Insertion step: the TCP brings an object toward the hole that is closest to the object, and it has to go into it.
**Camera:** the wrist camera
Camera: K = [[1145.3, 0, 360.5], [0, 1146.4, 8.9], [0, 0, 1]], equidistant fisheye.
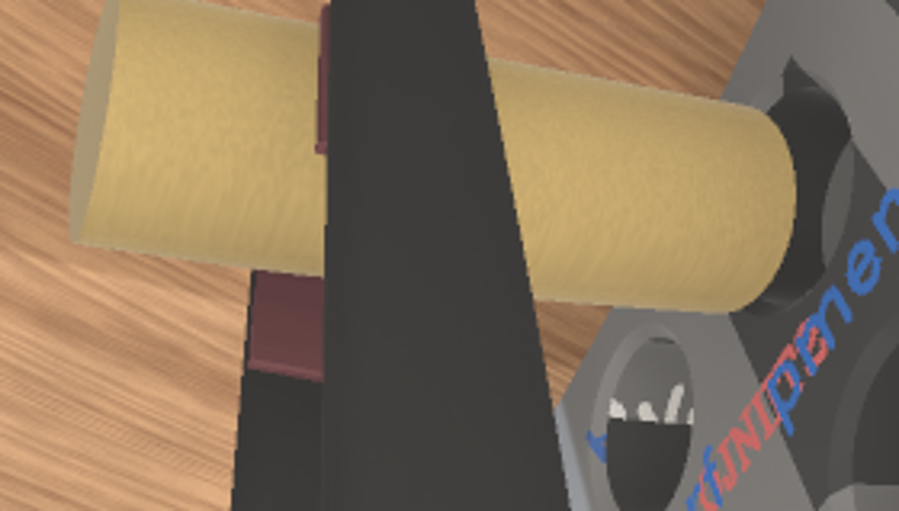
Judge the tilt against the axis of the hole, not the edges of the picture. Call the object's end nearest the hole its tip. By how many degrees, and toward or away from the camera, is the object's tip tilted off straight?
7 degrees, away from the camera.

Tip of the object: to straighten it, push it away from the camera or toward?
Toward

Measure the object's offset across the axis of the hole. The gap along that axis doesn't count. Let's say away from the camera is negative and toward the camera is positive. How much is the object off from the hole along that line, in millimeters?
-2.9 mm

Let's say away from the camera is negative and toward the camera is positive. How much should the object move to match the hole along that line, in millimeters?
+2.9 mm

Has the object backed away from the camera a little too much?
Yes

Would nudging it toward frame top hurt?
No

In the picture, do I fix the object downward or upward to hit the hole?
Fix it upward in the picture.

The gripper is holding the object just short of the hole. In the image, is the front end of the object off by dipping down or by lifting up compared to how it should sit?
up

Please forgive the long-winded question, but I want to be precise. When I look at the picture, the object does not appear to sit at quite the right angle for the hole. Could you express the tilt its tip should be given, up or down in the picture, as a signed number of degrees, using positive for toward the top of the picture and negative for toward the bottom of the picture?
-2°
